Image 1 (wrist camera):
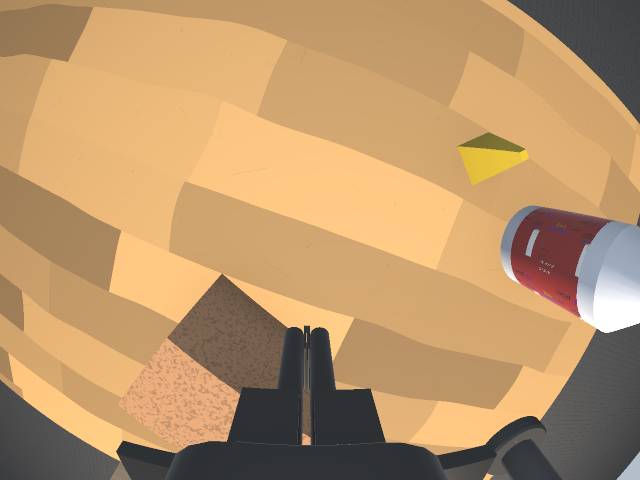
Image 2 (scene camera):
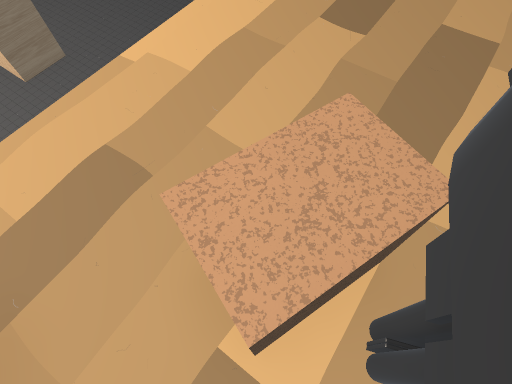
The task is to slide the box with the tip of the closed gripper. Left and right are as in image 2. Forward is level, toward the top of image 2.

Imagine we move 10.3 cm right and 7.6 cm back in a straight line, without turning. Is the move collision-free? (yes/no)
yes
